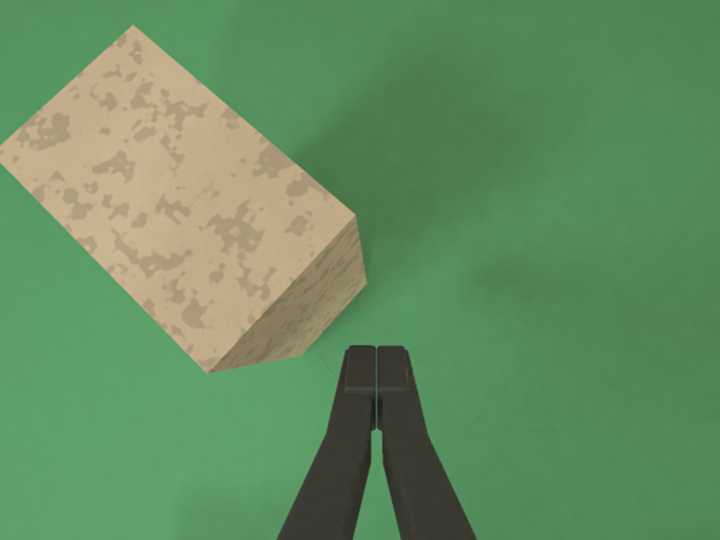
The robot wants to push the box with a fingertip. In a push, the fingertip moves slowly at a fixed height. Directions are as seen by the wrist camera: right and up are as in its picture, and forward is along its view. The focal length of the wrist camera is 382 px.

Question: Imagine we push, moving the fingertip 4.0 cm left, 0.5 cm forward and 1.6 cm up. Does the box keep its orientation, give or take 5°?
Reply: No
